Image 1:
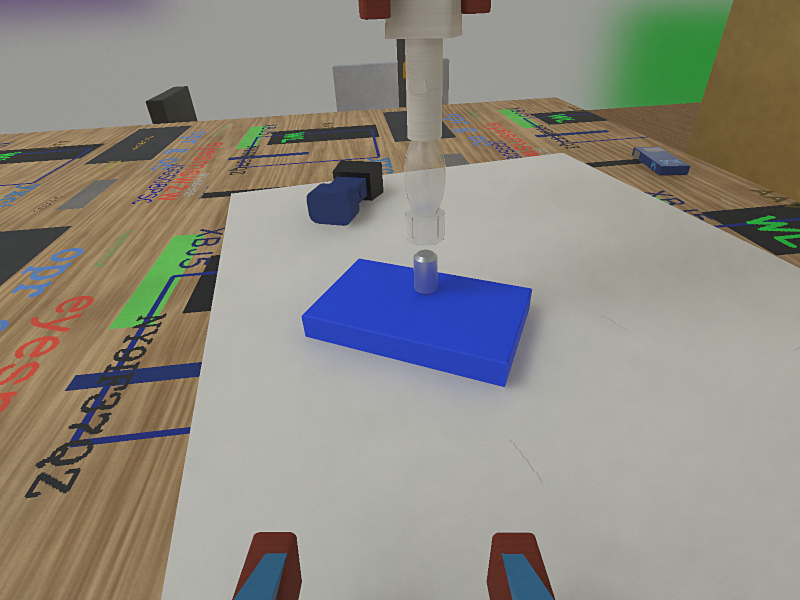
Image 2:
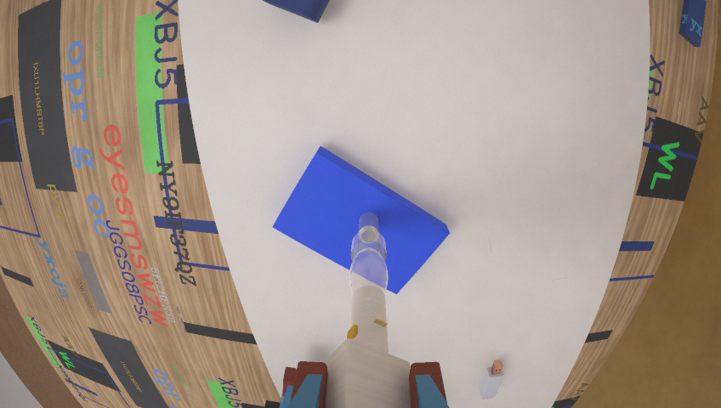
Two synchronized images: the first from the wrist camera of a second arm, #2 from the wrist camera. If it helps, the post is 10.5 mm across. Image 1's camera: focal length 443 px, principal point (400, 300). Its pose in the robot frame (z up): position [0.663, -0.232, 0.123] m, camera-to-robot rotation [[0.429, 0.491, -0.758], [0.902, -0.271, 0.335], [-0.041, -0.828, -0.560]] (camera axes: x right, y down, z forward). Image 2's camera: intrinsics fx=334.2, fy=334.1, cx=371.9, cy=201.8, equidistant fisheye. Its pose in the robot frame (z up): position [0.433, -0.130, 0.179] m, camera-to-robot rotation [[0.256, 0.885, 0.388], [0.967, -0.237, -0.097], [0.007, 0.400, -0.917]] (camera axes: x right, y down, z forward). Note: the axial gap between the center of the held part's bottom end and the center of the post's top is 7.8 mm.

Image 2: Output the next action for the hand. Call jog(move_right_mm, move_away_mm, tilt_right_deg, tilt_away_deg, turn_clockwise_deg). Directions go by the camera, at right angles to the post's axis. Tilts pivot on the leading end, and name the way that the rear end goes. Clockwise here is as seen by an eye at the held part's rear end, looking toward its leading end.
jog(-0.1, 0.0, 0, 0, 0)
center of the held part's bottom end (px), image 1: (425, 237)
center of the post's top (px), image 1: (425, 253)
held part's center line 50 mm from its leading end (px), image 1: (424, 110)
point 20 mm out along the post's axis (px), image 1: (425, 209)
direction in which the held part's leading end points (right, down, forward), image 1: [0.04, 0.83, 0.56]
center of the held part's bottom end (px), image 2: (368, 244)
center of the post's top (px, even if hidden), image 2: (368, 236)
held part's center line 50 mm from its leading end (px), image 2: (368, 314)
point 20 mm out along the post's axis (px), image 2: (368, 257)
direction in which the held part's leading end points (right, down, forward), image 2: [-0.01, -0.40, 0.92]
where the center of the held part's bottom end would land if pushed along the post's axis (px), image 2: (368, 236)
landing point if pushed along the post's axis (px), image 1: (425, 253)
